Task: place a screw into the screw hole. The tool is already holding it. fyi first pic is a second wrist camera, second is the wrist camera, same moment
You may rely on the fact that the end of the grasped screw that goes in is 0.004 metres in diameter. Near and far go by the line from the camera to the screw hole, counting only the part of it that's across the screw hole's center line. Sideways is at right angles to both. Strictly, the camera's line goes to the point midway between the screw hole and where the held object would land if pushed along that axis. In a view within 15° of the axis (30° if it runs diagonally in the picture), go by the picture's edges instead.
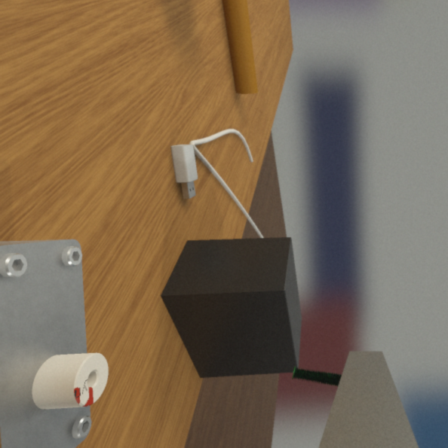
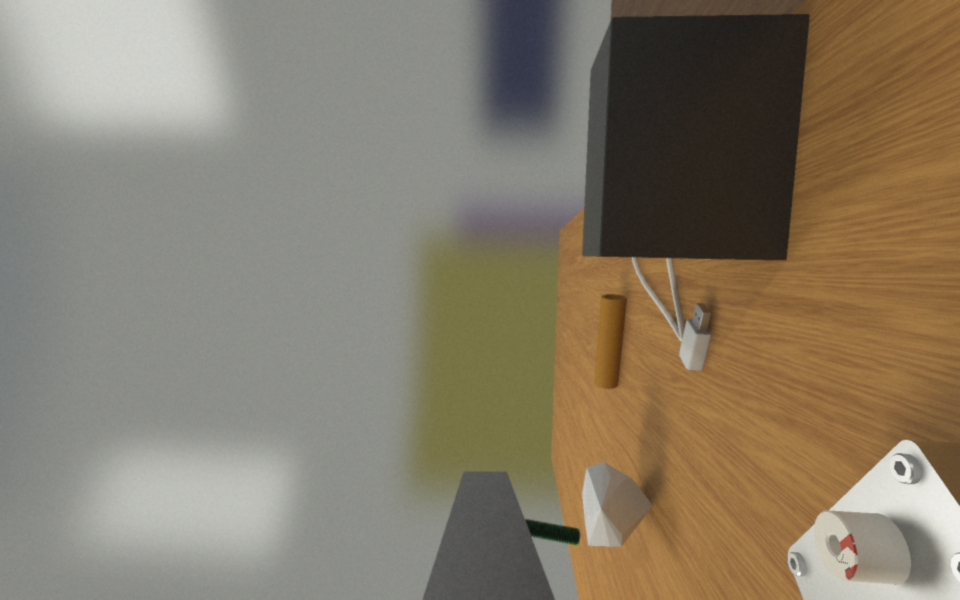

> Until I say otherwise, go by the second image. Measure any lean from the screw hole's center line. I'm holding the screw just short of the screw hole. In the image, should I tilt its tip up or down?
Up
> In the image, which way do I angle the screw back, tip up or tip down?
Tip up
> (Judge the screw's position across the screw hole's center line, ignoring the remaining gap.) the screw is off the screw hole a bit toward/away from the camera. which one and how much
toward, 1.6 mm
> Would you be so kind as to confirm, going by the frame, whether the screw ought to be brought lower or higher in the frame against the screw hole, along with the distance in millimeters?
Higher, 1.9 mm
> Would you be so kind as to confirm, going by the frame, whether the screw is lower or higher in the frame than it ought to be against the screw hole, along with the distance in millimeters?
Lower, 1.9 mm
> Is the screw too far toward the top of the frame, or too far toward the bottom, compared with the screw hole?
Too far toward the bottom
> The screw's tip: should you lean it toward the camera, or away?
toward
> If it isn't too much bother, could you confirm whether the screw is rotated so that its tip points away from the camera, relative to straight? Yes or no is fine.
Yes
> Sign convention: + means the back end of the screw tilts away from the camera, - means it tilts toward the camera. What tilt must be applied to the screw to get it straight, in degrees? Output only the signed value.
+11.8
